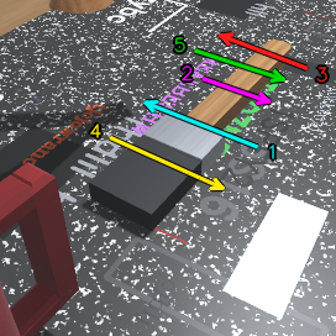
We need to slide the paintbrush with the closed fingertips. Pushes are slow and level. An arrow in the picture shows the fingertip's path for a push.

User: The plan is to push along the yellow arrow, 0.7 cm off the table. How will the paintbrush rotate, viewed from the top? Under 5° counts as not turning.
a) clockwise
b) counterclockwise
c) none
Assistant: b
